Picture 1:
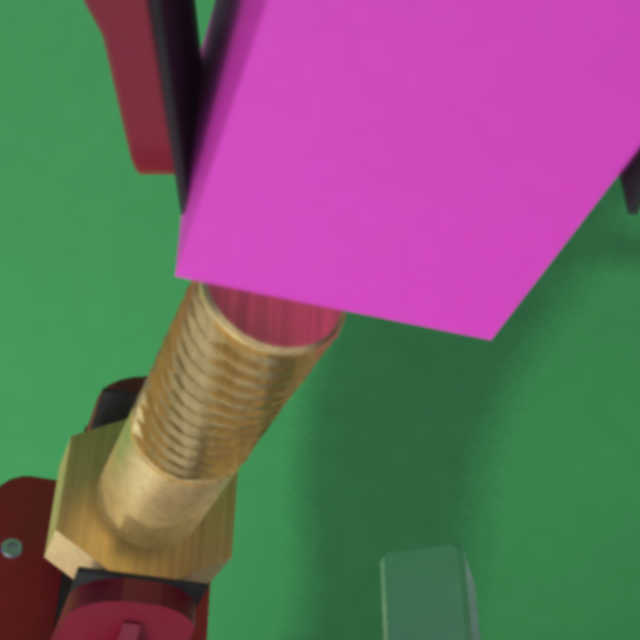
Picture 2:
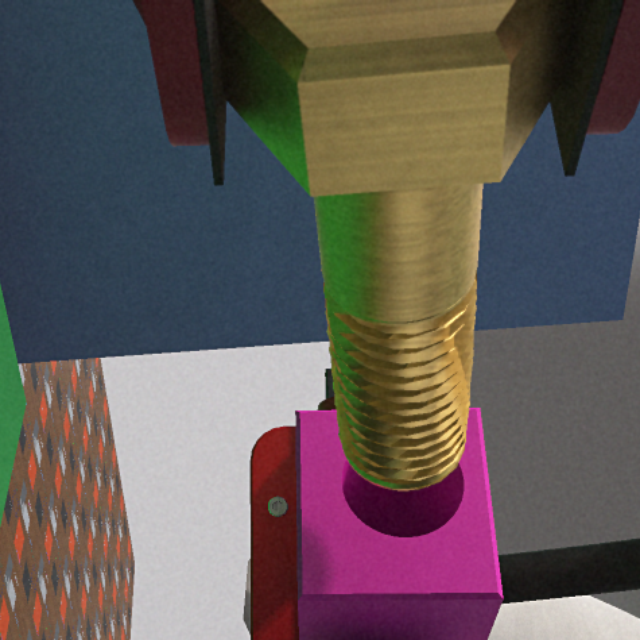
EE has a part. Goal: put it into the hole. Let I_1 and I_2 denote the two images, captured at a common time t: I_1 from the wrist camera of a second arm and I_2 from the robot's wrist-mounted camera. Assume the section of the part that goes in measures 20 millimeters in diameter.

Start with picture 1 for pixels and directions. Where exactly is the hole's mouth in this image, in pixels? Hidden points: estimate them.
(310, 207)
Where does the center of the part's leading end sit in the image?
(276, 284)
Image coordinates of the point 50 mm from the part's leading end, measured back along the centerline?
(179, 449)
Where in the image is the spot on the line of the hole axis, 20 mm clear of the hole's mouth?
(263, 310)
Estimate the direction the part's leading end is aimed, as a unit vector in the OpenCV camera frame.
[0.35, -0.48, -0.80]
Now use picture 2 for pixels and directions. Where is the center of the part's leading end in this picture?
(402, 438)
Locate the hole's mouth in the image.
(402, 481)
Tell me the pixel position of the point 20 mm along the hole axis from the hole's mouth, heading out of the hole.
(411, 421)
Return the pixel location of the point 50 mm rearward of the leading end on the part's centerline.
(397, 217)
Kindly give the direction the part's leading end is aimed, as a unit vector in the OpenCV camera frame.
[0.12, 0.58, 0.81]
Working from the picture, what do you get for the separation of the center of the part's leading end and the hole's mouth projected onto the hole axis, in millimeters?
16 mm
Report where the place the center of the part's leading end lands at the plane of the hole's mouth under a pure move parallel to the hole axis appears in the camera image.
(396, 484)
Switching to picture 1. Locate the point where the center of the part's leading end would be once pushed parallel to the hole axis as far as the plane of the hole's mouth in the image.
(314, 202)
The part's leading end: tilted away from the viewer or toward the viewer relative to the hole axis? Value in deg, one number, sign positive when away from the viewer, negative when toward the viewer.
-3
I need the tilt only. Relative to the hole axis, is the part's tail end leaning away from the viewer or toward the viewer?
Away
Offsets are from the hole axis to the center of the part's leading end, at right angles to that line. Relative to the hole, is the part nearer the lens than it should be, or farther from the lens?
Farther
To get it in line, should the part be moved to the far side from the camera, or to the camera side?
To the camera side, 1 mm.
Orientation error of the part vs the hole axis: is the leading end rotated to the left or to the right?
Right
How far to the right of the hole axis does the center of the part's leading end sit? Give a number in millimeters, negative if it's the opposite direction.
0
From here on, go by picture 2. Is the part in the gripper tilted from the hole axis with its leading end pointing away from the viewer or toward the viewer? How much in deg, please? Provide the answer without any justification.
Toward, 2 degrees
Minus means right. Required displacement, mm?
-1 mm
